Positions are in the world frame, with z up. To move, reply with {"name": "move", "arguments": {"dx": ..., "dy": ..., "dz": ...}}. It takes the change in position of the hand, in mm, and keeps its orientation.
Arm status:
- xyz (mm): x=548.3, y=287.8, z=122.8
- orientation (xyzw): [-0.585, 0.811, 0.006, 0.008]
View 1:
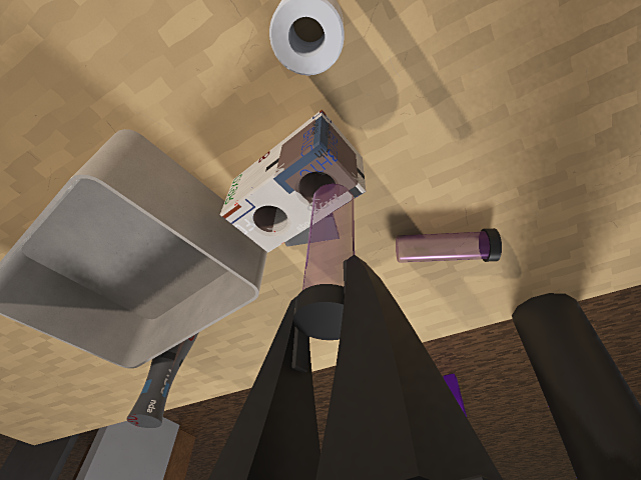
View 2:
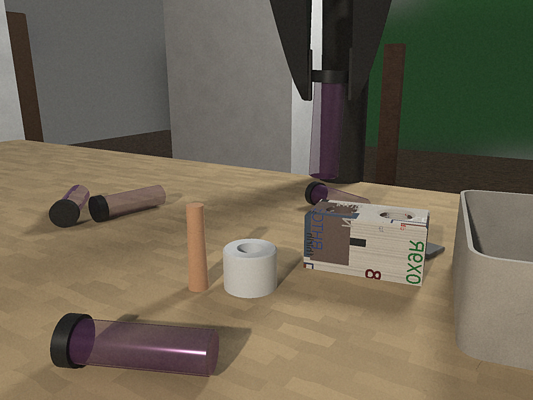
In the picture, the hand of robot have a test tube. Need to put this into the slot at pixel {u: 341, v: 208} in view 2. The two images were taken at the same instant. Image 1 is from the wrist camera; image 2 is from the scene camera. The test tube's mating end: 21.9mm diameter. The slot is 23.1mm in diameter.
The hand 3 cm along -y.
{"name": "move", "arguments": {"dx": 0.0, "dy": -30.0, "dz": 0.0}}
